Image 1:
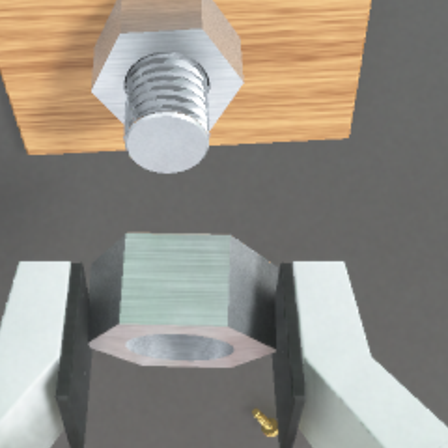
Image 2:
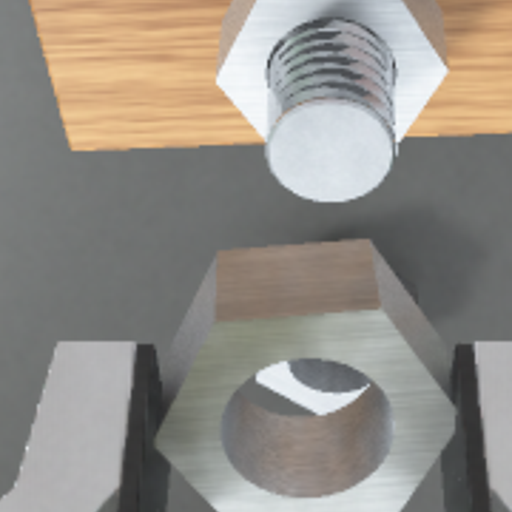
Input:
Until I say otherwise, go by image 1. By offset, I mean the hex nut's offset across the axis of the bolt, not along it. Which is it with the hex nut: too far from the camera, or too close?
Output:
Too close to the camera, 3.7 mm.

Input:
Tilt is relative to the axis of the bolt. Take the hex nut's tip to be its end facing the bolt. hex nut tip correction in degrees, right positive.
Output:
-3

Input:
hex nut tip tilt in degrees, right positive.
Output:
3

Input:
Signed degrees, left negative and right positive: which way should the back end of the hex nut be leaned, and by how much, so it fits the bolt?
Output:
+3°

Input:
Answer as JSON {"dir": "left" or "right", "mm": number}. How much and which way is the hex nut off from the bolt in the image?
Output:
{"dir": "right", "mm": 3.5}

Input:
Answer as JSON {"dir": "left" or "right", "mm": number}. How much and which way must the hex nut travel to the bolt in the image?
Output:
{"dir": "left", "mm": 3.5}

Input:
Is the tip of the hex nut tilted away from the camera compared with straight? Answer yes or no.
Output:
no

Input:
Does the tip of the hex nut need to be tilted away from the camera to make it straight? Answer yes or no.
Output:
yes
